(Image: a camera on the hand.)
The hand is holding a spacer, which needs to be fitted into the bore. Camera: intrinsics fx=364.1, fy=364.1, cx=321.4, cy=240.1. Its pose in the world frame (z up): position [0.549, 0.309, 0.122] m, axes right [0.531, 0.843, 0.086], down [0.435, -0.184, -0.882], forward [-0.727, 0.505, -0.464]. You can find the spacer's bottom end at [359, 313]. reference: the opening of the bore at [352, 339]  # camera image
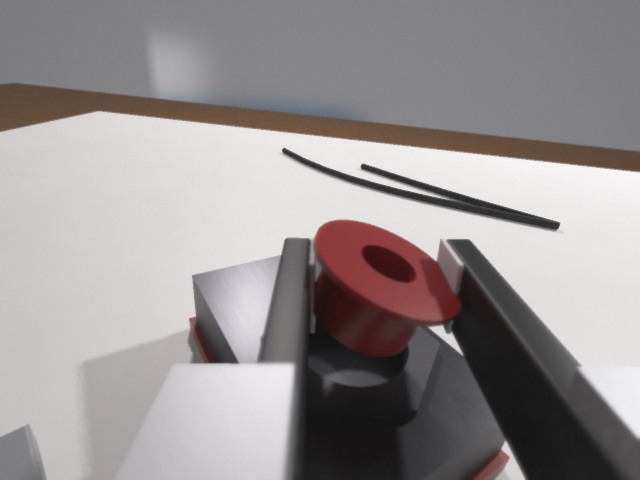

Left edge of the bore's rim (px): [297, 328]
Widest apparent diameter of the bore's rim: 115 px
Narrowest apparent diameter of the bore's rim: 79 px
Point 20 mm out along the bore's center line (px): [359, 292]
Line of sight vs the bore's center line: 48°
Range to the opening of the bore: 12.9 cm
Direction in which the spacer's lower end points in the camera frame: [-0.37, 0.81, 0.46]
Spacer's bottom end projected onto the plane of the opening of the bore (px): [353, 352]
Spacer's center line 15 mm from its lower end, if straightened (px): [366, 272]
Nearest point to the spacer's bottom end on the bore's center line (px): [358, 301]
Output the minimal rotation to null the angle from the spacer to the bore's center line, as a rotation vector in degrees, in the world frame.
[13, -10, 0]
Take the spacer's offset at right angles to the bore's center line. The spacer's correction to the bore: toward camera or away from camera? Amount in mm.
Away from camera, 5.5 mm.
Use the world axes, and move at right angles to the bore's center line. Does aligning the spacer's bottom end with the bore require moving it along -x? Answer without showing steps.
Yes
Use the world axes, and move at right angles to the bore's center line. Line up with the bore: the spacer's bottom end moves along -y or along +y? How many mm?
+y, 3.0 mm
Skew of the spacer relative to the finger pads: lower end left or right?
Left
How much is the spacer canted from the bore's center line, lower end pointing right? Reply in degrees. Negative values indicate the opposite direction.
-17
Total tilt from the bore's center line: 17°
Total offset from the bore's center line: 5.6 mm
